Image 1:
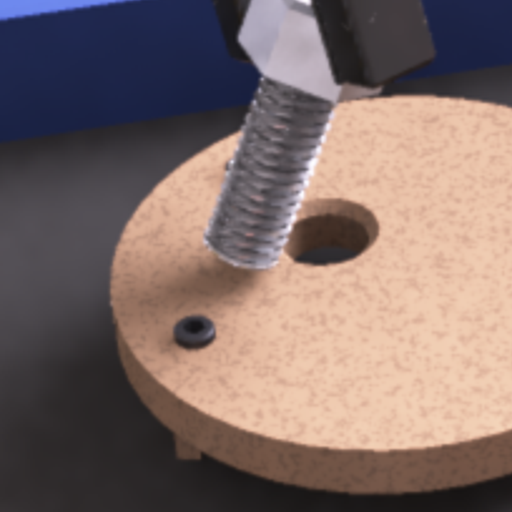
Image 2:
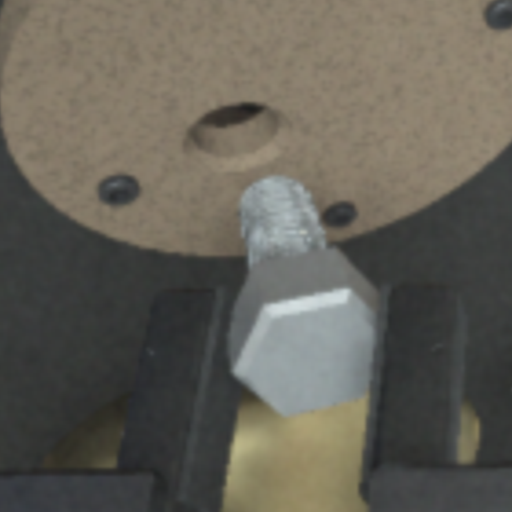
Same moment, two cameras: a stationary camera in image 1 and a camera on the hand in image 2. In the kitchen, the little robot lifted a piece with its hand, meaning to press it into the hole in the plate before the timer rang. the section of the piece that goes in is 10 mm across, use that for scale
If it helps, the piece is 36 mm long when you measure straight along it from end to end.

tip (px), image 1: (239, 251)
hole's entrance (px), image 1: (324, 231)
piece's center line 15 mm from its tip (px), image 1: (279, 144)
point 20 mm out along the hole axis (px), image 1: (313, 99)
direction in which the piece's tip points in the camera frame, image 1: [-0.33, 0.83, 0.45]
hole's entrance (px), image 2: (239, 138)
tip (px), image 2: (275, 206)
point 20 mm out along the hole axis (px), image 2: (275, 265)
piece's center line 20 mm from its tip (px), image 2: (297, 283)
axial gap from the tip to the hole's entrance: 3.2 mm
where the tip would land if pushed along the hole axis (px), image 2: (270, 188)
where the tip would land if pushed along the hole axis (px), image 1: (241, 271)

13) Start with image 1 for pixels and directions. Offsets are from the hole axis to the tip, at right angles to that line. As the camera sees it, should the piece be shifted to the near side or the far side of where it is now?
the far side

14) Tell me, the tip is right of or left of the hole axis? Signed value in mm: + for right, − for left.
-10.6

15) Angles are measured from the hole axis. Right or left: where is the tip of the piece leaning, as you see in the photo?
left

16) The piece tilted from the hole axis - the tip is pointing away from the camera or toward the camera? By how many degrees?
11 degrees toward

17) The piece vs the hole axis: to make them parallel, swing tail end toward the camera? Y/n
yes

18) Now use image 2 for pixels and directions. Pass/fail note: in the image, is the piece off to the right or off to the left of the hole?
Off to the right

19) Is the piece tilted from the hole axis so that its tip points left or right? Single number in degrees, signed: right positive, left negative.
1

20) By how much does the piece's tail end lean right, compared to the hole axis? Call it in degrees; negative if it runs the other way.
-1
